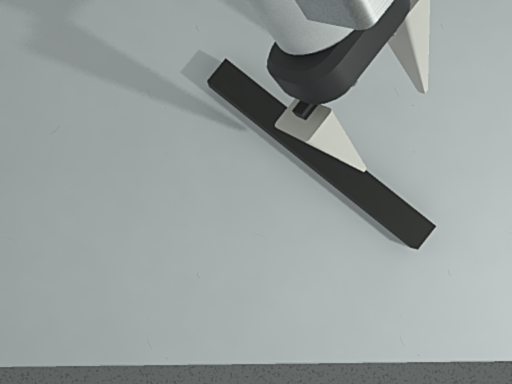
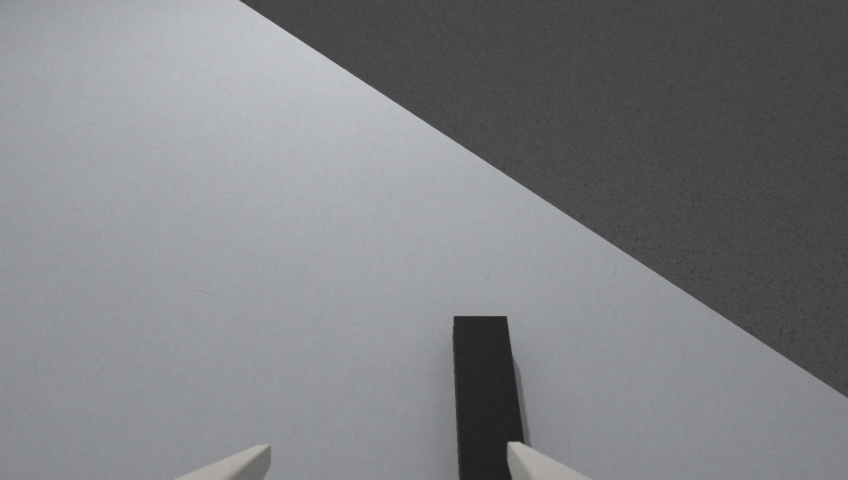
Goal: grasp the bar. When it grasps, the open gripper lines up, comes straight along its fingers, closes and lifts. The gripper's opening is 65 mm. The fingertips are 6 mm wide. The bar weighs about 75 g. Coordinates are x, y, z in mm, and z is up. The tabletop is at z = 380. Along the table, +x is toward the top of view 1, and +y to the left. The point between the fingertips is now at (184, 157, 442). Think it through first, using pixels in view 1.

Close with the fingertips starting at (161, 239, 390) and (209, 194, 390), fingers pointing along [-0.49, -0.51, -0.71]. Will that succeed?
Open fingertips: (270, 170) and (326, 111)
Their height above the table: 10 mm
Way in: clear.
The fingers overlap it by 12 mm from their tips.
Width at the pads: 24 mm
Once gripped, the pads press on it about 5° from head-on.
Weight: about 75 g
Center of mass: (319, 154)
The pads can hold that.
Answer: Yes.
